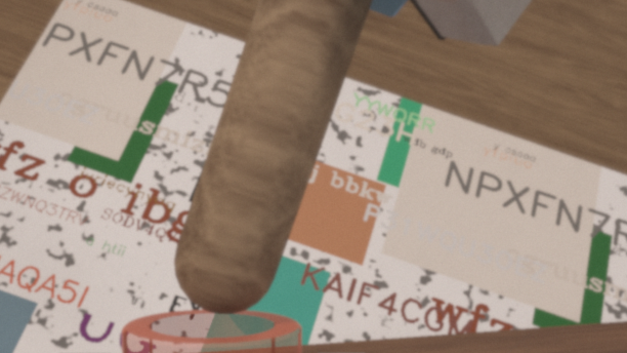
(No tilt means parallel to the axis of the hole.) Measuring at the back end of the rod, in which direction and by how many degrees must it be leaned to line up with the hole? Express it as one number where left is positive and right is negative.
+19°

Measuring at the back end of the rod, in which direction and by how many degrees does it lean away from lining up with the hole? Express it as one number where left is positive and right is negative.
-19°

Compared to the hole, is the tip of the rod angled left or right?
Left.
